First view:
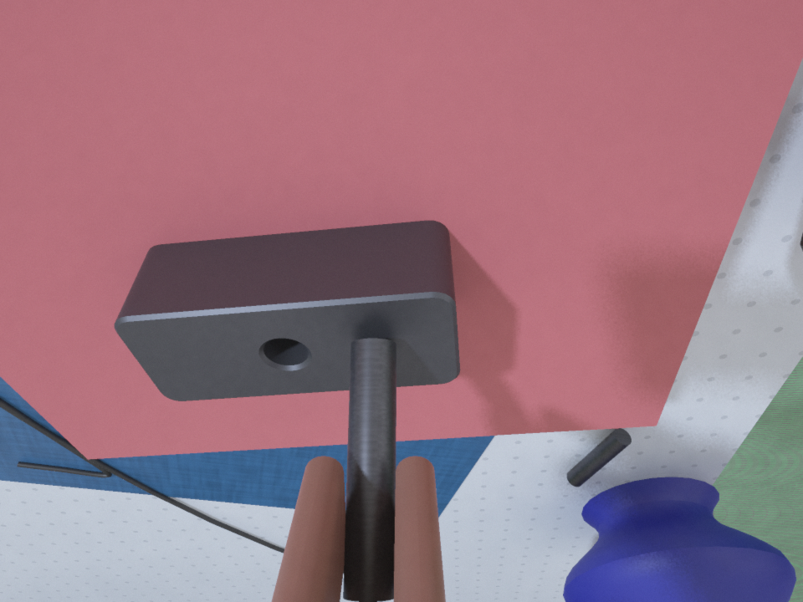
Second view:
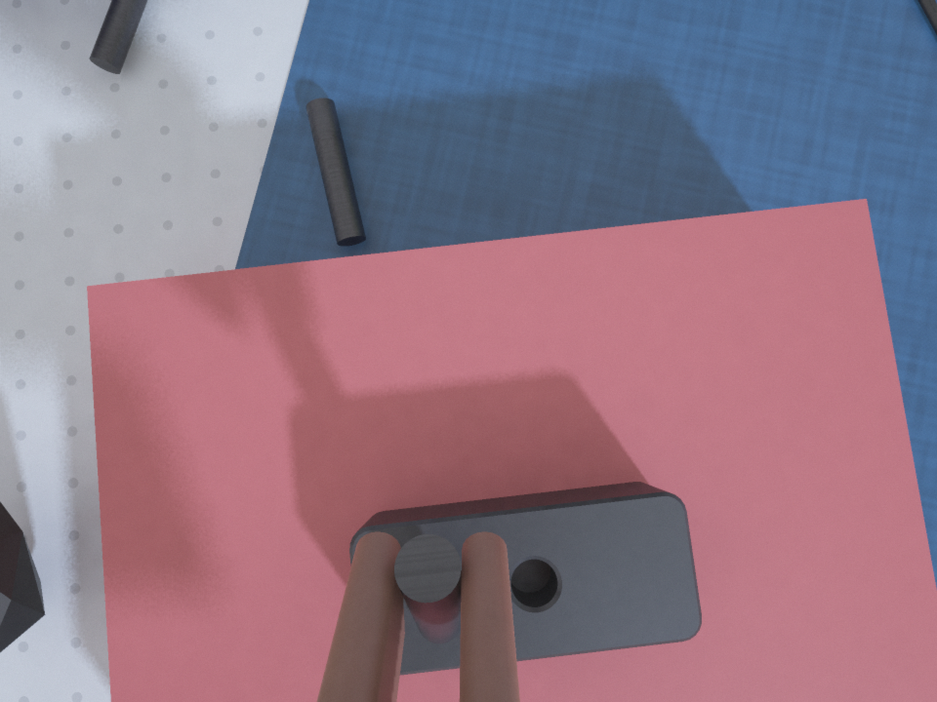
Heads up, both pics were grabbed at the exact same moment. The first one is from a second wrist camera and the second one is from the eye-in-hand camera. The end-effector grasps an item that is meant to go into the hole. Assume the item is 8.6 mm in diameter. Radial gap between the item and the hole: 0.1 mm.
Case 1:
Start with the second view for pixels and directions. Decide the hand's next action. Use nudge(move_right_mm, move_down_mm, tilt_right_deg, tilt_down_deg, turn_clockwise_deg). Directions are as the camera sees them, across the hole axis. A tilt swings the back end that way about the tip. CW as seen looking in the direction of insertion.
nudge(17.7, -5.7, 0, 25, 0)

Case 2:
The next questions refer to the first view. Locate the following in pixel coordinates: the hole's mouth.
(285, 355)

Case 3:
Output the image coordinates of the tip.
(373, 344)

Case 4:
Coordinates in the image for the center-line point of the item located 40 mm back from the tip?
(369, 578)

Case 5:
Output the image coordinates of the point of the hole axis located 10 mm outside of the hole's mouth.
(277, 397)

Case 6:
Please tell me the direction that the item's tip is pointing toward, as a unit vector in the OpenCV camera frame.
[0.00, -0.94, 0.33]

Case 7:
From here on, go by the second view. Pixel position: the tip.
(439, 618)

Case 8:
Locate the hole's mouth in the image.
(534, 584)

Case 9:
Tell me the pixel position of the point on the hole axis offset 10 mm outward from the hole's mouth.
(540, 598)

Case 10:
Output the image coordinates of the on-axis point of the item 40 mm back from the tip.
(428, 572)

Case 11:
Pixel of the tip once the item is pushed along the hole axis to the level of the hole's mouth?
(440, 615)

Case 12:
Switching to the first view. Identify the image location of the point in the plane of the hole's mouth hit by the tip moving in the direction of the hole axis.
(374, 336)

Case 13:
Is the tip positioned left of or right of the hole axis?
right

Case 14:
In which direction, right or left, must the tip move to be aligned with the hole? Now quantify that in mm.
left, 16.6 mm
